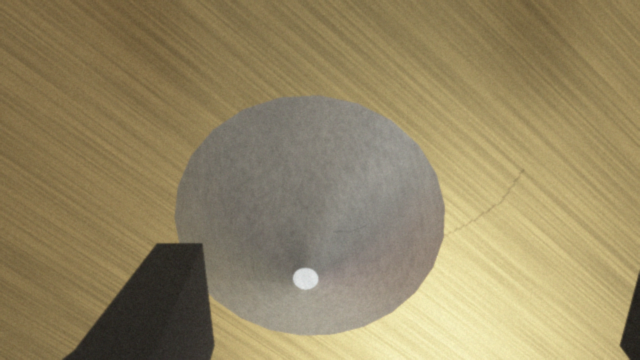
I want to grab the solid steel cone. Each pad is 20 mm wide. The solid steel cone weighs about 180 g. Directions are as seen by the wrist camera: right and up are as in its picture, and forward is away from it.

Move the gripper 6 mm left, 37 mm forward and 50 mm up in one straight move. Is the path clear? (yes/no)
no
